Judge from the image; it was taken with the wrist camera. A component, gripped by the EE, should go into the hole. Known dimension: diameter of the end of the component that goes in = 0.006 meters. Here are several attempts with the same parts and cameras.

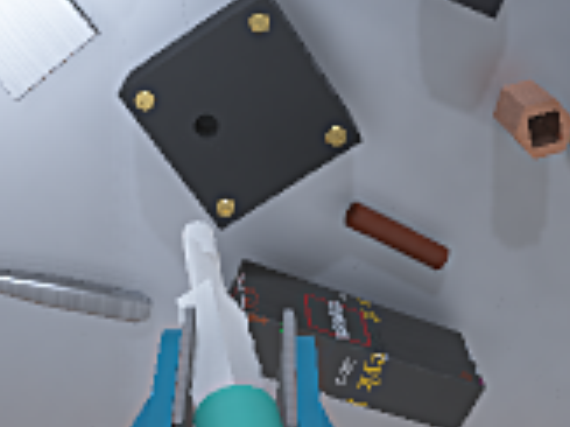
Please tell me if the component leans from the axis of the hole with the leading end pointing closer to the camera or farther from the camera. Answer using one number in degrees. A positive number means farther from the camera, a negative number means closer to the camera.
-3.1
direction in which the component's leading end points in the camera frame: [-0.22, -0.51, 0.83]
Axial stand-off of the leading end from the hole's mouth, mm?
Unclear at this size: about 57 to 81 mm. A closer look would help.

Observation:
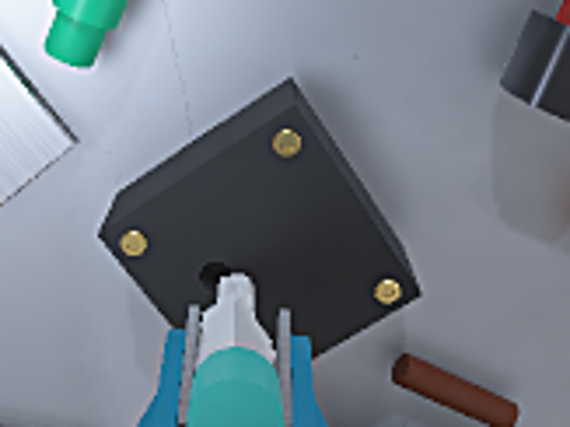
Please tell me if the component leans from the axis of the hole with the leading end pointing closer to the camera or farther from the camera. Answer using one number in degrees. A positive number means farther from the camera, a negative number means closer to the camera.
11.5
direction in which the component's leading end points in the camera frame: [-0.09, -0.23, 0.97]
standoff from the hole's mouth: 4 mm
